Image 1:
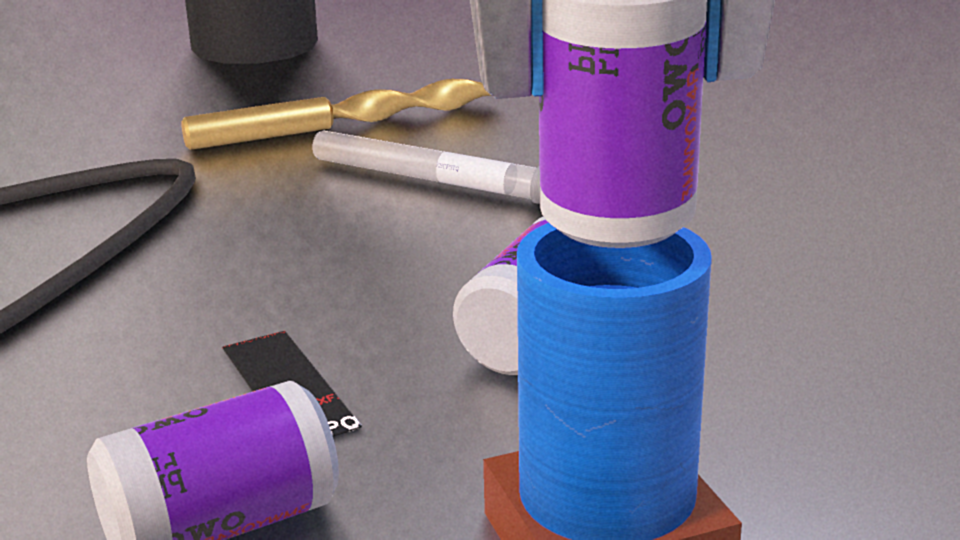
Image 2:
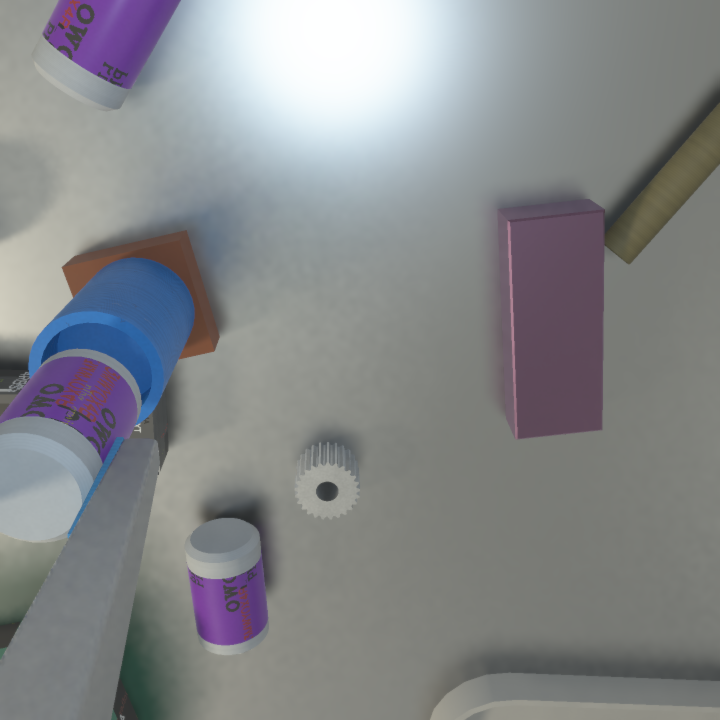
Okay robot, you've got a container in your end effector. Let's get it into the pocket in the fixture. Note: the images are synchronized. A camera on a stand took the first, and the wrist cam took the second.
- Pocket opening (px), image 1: [613, 252]
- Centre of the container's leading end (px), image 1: [617, 217]
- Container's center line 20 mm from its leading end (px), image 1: [619, 96]
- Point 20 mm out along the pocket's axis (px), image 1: [616, 133]
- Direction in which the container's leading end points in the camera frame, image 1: [0.04, 0.87, 0.50]
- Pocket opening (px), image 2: [96, 374]
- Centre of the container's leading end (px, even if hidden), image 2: [89, 393]
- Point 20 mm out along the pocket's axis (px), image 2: [71, 412]
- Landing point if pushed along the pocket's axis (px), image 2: [97, 381]
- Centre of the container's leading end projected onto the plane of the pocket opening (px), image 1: [616, 257]
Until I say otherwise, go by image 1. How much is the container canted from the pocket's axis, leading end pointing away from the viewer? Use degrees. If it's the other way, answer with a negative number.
3
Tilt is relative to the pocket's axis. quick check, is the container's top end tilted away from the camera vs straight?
no
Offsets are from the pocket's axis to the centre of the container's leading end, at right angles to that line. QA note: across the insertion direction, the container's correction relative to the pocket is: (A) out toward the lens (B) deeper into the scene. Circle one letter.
B
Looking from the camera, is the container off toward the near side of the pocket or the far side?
Near side
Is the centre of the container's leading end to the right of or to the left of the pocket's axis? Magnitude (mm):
0 mm
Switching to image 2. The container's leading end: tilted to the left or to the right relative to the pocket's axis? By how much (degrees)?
1° right
